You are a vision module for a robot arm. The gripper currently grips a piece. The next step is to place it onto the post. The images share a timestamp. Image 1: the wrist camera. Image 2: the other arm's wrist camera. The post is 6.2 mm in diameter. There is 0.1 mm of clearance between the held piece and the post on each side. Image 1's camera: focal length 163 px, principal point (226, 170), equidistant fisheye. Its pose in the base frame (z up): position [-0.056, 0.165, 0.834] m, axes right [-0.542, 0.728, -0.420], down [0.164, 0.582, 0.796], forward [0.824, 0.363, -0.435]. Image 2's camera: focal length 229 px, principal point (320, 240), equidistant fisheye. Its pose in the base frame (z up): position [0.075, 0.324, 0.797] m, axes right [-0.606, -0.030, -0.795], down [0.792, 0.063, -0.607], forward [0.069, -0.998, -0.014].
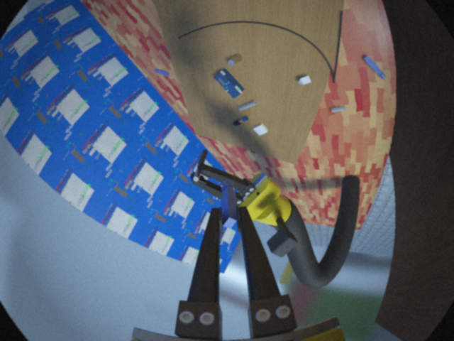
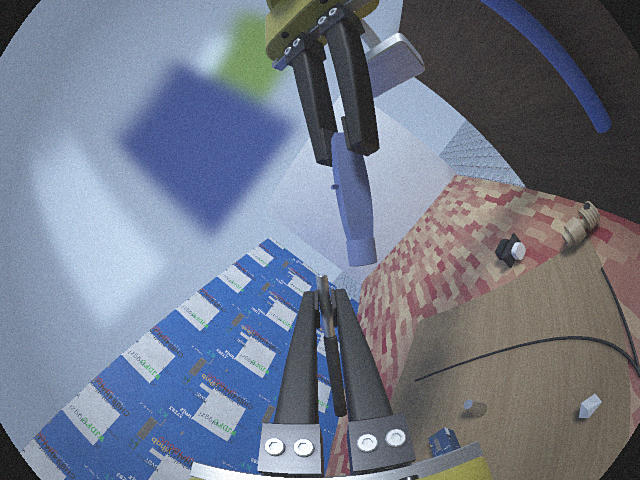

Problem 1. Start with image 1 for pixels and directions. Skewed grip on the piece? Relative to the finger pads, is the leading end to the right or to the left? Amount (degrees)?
0°
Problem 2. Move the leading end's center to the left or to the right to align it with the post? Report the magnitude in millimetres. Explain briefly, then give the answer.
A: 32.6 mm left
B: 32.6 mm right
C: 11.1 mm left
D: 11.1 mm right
Leading end at (227, 185), post at (196, 179)
Gap along the axis ≈ 5.5 mm
Pushed straight on, it lands at (227, 182)
Its miss has a component of 31.9 px to the right
Scale that way ≈ 0.98 px/mm
Offset = 31.9 / 0.98 = 32.6 mm
Answer: A
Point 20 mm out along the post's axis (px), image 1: (192, 189)
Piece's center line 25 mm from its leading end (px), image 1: (228, 199)
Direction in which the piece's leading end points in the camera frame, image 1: [-0.02, -0.40, 0.91]
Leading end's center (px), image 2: (363, 264)
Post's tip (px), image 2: (321, 275)
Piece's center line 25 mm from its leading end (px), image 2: (354, 203)
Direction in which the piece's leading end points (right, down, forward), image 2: [0.14, 0.99, -0.02]
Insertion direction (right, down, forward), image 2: [0.14, 0.99, -0.02]
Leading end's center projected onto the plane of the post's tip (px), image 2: (365, 277)
